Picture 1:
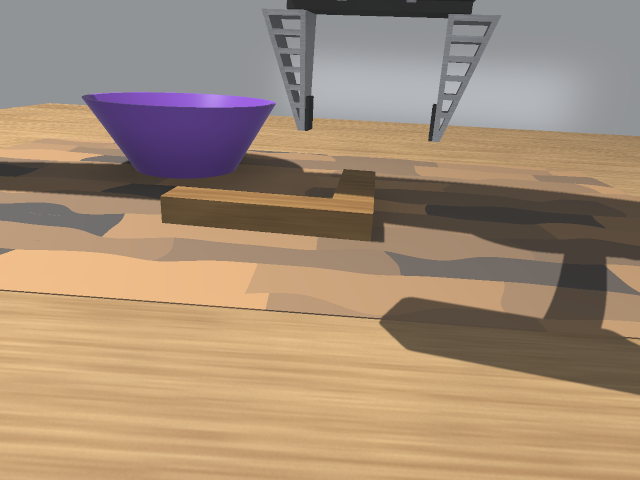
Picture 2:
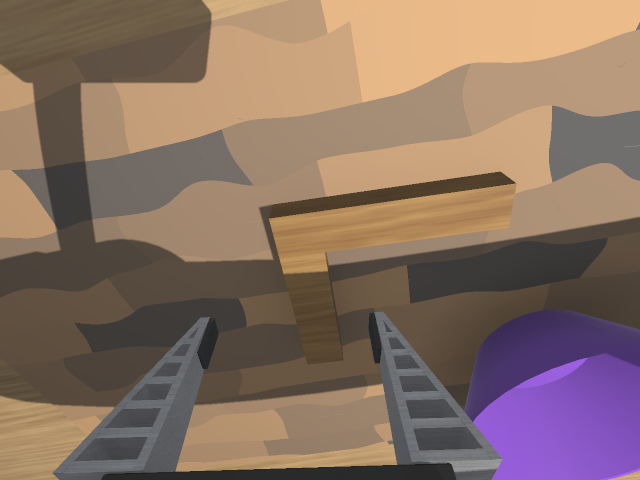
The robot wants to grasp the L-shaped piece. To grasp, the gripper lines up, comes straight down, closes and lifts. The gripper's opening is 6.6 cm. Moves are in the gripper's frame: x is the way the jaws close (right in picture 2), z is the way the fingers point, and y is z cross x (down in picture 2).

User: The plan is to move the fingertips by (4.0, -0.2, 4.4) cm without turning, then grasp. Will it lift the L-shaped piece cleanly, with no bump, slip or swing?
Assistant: No

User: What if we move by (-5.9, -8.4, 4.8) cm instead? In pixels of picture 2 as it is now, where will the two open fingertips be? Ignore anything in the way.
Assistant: (67, 103) and (223, 98)

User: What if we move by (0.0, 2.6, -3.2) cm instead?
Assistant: (209, 433) and (377, 428)

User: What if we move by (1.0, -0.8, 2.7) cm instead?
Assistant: (247, 272) and (382, 267)

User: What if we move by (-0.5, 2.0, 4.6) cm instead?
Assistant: (235, 291) and (348, 288)
